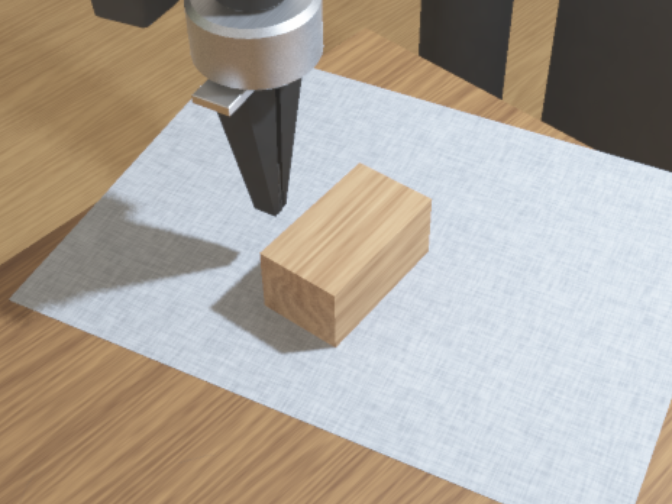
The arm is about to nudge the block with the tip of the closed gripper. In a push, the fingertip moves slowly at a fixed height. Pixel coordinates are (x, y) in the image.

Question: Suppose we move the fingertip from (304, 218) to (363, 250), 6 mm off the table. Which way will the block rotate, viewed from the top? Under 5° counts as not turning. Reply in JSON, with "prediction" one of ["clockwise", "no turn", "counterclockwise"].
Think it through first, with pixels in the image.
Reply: In the image, it goes mostly right.
The center of mass is at (347, 252). Projected to the push's height, it's at (348, 270).
The push's line passes above the center of mass.
Pushing right, above the center of mass, turns it clockwise.
Answer: {"prediction": "clockwise"}
